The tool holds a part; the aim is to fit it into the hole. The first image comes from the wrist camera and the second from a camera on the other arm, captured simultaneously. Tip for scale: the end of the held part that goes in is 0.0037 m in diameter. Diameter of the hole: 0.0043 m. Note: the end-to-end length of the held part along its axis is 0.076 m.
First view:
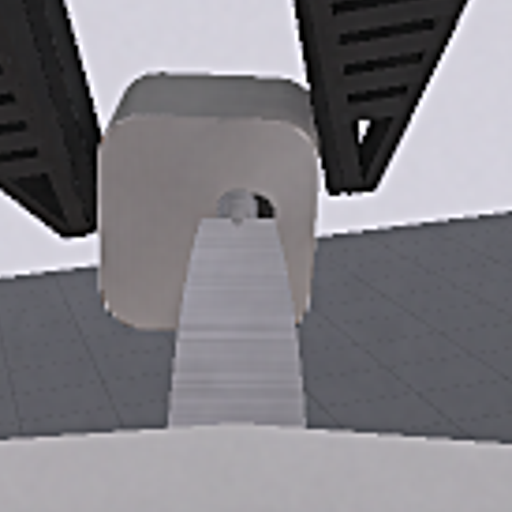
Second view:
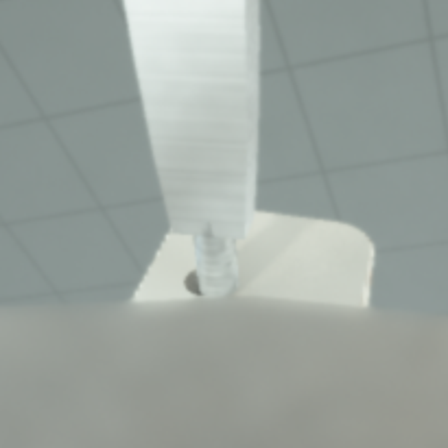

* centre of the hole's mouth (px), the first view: [252, 215]
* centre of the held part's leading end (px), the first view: [237, 207]
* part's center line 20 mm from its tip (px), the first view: [237, 309]
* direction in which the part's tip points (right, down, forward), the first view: [0.01, -0.56, 0.83]
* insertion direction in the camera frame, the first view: [0.06, -0.49, 0.87]
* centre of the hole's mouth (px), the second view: [206, 281]
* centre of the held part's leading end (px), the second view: [218, 286]
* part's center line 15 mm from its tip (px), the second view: [205, 137]
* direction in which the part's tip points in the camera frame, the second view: [0.04, 0.81, 0.59]
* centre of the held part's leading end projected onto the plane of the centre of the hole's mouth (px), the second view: [218, 289]
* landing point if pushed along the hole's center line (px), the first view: [237, 206]
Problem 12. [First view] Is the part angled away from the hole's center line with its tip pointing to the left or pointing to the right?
left
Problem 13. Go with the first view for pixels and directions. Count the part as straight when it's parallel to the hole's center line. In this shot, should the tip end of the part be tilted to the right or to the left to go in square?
It should be tilted to the right.
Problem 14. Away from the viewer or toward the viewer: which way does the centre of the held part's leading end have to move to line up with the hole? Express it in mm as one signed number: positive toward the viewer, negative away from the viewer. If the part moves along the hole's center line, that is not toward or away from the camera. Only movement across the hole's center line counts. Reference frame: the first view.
-0.7
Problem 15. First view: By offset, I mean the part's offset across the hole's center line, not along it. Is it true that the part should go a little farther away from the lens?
Yes
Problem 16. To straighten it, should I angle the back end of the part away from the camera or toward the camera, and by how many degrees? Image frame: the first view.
Toward the camera, 4 degrees
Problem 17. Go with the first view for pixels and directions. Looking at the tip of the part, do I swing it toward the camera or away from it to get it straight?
Away
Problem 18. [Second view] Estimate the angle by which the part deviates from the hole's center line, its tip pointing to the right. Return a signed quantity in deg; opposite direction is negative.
1
